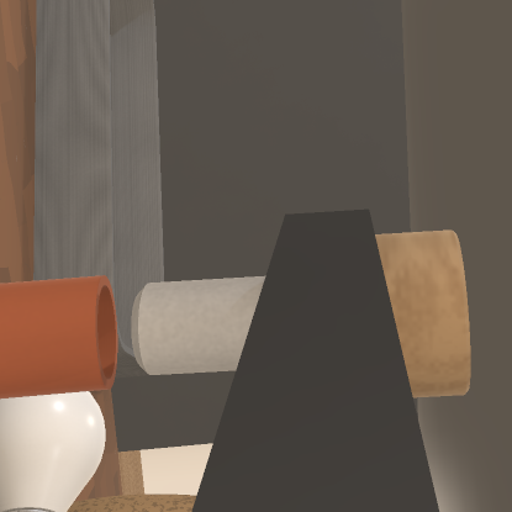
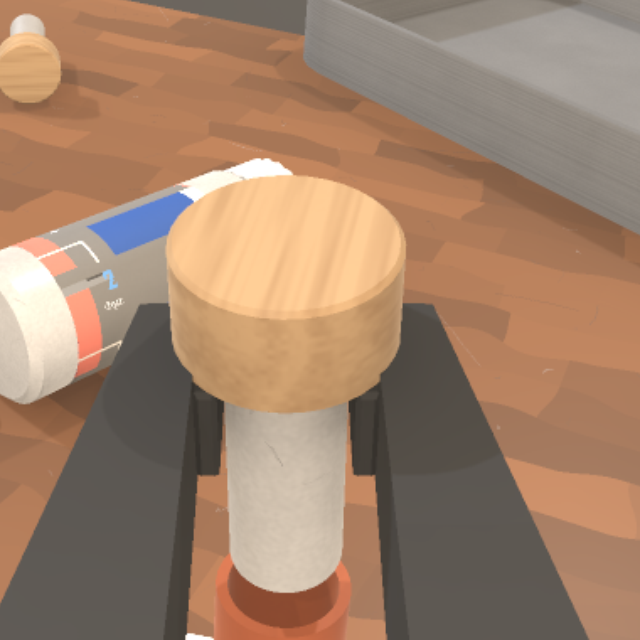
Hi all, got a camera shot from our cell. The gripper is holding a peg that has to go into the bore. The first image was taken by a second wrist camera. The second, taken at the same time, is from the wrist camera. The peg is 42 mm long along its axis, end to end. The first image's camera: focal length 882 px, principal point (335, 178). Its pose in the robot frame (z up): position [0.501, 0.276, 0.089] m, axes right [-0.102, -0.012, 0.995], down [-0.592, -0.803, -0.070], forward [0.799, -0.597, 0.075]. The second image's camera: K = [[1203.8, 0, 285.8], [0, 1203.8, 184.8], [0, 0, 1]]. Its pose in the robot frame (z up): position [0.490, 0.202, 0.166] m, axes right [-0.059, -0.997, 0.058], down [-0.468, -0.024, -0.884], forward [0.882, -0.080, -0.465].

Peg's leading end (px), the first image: (141, 329)
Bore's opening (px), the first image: (107, 331)
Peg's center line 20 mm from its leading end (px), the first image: (292, 320)
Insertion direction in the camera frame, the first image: [-0.99, 0.07, -0.07]
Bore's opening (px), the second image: (283, 583)
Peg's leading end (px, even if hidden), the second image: (286, 553)
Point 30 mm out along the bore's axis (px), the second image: (301, 358)
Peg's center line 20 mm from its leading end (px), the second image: (286, 418)
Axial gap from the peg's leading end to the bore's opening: 4 mm
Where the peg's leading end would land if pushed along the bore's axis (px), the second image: (283, 583)
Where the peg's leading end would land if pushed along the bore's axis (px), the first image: (107, 332)

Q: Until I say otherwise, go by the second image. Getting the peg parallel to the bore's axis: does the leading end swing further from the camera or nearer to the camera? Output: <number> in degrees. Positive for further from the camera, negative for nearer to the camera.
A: -6

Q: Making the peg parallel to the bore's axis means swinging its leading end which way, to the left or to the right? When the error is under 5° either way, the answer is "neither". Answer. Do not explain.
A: neither

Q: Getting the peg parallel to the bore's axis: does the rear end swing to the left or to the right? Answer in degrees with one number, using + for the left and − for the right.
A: -3

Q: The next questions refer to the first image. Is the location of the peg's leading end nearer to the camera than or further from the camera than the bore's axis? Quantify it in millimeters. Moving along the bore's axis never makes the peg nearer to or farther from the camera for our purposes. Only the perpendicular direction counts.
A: 0 mm
